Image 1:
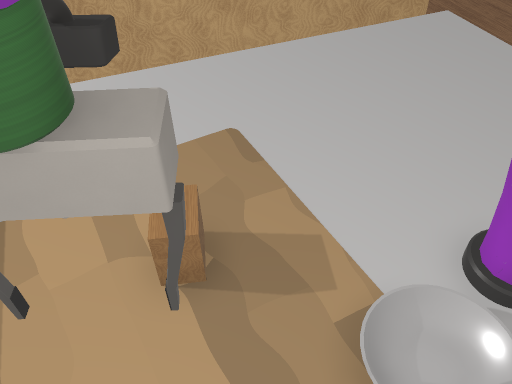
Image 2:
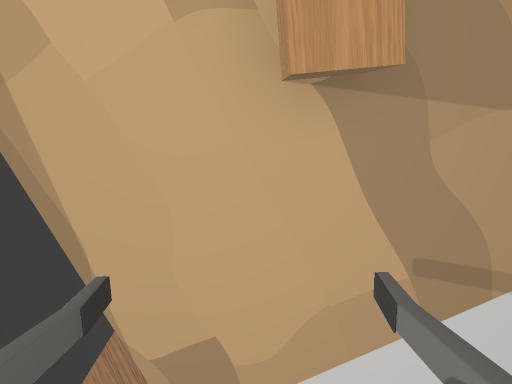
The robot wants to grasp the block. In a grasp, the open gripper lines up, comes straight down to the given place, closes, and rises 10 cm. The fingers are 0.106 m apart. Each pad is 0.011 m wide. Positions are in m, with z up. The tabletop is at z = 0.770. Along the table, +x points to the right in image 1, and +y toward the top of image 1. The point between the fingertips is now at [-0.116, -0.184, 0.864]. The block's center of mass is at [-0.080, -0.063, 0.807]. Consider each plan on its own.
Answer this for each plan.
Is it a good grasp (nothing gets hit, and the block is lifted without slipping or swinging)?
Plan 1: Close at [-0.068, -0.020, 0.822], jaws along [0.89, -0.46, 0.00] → No
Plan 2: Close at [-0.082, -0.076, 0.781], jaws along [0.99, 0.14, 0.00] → Yes
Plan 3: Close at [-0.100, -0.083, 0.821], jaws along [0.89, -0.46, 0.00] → No
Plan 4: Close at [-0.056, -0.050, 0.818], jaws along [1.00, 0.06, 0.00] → Yes
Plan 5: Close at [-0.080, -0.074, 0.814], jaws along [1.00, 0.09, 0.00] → Yes
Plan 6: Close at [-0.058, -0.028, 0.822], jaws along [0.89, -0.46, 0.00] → No
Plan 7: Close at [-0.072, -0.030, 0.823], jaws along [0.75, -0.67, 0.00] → No
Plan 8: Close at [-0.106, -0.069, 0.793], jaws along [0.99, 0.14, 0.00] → Yes
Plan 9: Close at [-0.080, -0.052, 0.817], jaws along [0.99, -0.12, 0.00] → Yes
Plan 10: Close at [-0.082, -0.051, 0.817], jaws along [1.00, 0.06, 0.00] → Yes
